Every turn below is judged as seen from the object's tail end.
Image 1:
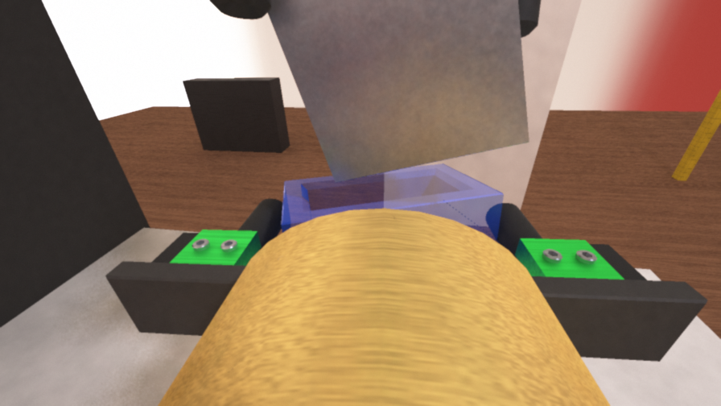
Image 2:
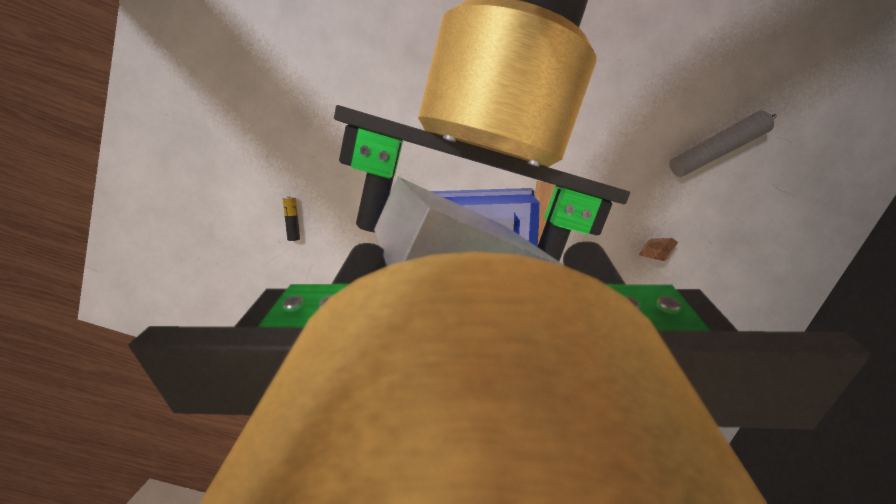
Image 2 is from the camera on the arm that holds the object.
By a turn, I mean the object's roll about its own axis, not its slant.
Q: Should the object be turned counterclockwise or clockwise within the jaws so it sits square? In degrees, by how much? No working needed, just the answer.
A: Counterclockwise, 29°
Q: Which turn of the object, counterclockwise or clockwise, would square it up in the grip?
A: Counterclockwise
